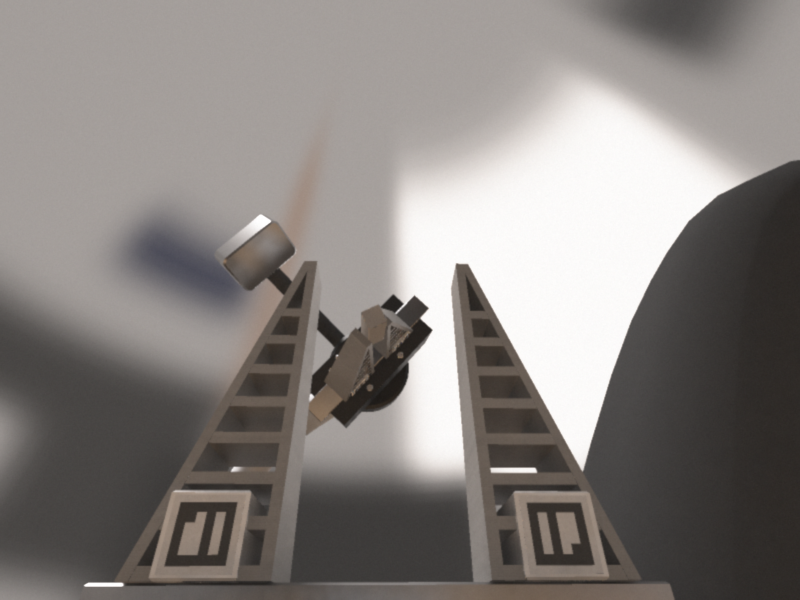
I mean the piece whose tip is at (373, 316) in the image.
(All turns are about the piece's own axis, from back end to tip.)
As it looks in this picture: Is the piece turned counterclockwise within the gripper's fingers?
No
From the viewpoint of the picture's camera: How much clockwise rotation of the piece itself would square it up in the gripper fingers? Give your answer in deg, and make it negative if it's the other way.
-21.0
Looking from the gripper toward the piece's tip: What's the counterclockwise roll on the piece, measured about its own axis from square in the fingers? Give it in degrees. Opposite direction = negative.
21.0
